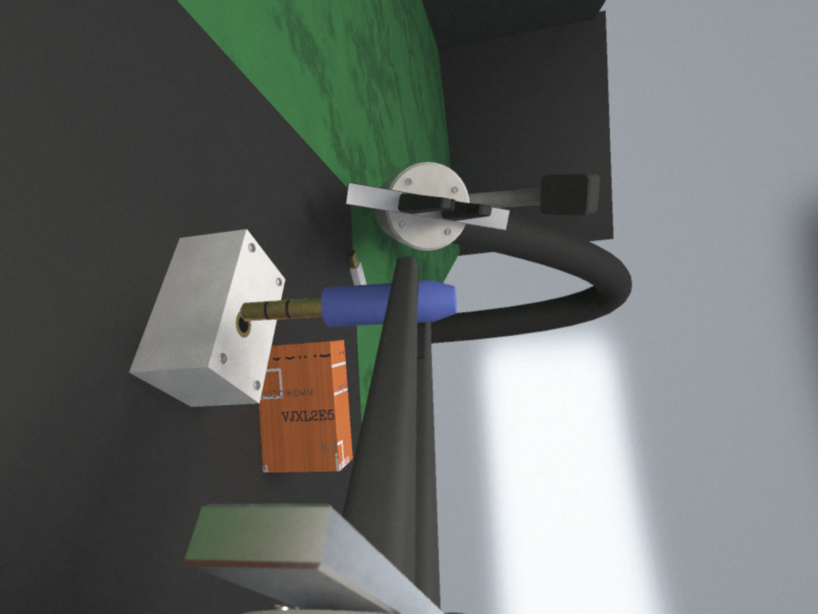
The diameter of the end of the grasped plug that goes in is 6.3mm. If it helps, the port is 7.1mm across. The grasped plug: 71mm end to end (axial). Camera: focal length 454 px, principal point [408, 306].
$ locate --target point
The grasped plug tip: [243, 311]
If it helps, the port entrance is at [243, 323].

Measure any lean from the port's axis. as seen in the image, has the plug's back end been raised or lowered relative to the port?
it's been lowered.
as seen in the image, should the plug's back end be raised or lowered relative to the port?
it should be raised.
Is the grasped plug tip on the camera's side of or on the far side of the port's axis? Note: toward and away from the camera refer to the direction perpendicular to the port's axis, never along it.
Camera's side
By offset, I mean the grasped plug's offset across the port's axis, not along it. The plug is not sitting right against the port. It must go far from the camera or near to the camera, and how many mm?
Far from the camera, by 23 mm.
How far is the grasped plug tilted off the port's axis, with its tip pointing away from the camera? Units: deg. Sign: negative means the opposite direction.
-1
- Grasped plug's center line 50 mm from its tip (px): [388, 303]
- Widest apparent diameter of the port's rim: 18 px
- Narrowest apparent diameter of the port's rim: 10 px
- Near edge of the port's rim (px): [238, 324]
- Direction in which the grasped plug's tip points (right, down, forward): [-0.98, 0.06, 0.18]
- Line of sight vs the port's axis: 59°
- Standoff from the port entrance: 15 mm
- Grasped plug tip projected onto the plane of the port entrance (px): [204, 315]
